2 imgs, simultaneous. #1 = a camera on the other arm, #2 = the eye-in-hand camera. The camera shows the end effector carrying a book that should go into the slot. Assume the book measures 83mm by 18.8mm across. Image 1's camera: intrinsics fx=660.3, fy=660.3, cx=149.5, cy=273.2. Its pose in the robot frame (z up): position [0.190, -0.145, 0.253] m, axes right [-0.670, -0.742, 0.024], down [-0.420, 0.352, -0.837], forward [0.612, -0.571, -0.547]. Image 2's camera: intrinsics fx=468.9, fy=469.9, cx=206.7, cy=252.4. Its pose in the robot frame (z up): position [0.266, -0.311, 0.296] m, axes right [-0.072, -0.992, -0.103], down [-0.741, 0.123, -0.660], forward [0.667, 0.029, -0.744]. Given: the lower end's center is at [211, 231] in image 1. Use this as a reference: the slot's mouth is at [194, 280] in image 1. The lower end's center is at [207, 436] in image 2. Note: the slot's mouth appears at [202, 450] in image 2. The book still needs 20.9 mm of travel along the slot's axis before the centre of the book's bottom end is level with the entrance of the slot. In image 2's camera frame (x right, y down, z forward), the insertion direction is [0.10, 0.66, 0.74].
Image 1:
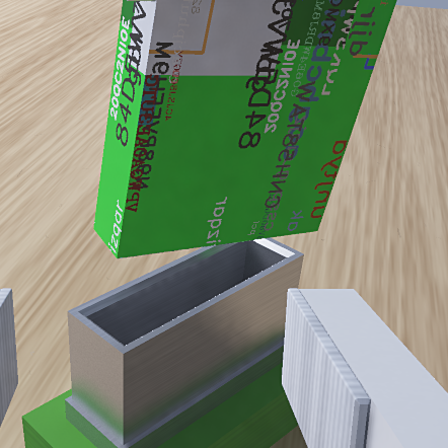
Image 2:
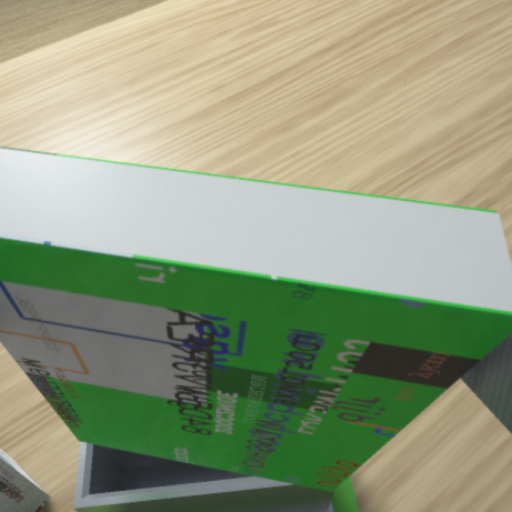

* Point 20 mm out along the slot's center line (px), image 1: [197, 233]
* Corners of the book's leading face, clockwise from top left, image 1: [94, 230], [287, 208], [316, 231], [116, 259]
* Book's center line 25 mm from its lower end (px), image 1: [226, 166]
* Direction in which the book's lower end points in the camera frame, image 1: [-0.16, 0.82, 0.54]
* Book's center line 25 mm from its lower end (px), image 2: [207, 412]
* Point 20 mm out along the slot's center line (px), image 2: [195, 430]
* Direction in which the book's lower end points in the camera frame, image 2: [0.00, 0.60, 0.80]
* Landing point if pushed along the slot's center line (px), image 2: [213, 457]
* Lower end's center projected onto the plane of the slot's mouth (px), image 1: [207, 280]

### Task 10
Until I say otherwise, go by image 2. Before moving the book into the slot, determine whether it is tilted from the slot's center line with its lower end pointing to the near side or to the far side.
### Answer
Far side

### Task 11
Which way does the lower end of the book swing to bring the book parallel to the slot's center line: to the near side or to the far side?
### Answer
Near side

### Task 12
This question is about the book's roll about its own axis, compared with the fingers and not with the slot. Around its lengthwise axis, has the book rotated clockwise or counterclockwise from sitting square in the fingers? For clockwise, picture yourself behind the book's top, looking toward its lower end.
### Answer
Clockwise

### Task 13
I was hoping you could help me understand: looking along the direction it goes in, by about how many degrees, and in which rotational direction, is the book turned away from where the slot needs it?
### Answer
14.9° clockwise

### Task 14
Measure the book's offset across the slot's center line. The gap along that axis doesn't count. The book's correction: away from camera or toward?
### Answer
Away from the camera.

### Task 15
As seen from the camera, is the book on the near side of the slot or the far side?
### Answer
near

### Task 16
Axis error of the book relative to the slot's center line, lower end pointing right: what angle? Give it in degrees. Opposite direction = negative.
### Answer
-4.2

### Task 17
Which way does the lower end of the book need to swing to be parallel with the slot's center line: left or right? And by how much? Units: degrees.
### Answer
4.2° right

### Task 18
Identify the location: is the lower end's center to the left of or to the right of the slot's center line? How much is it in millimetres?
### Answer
3.1 mm right

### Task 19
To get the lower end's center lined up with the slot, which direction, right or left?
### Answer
Left
